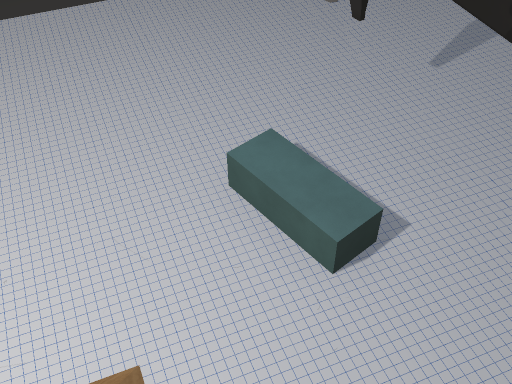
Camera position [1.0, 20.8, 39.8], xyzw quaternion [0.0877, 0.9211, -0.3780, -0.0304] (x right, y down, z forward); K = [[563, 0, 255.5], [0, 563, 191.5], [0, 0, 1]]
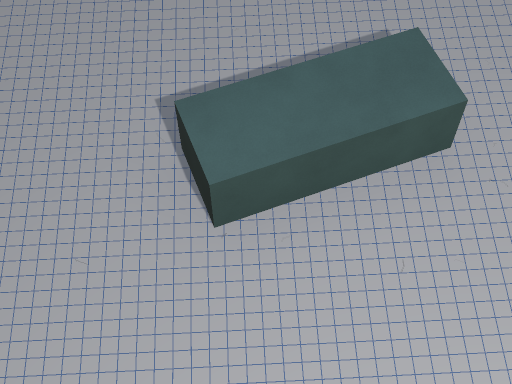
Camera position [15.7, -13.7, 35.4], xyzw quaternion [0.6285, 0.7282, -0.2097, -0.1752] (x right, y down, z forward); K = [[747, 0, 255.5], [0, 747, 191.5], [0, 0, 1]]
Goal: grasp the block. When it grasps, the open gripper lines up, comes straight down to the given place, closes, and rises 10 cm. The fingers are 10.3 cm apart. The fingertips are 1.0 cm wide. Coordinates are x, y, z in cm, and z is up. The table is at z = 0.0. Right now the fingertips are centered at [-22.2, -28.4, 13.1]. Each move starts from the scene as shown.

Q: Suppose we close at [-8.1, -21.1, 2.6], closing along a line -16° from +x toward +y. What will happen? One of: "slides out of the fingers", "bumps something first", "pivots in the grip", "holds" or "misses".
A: slides out of the fingers

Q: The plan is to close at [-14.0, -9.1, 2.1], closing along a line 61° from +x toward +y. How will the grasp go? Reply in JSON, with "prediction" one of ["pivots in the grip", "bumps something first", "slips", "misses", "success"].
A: {"prediction": "slips"}

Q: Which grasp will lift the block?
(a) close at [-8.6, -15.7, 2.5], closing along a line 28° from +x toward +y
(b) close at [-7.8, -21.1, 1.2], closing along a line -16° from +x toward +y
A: (a)

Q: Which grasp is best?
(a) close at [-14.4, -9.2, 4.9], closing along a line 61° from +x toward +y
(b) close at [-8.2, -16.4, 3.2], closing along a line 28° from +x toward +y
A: (b)

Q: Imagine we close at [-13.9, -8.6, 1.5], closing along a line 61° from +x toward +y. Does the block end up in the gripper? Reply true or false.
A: false

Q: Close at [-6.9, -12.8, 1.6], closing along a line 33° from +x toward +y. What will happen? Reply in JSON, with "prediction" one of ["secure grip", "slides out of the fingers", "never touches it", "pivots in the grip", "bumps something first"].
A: {"prediction": "bumps something first"}

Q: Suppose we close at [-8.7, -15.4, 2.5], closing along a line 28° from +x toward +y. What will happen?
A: It's held firmly, and lifts cleanly.

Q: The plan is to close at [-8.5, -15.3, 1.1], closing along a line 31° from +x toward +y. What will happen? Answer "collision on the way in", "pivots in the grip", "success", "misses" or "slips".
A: success

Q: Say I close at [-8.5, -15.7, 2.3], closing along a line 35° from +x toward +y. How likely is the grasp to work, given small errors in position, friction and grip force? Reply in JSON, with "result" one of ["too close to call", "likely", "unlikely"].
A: {"result": "likely"}
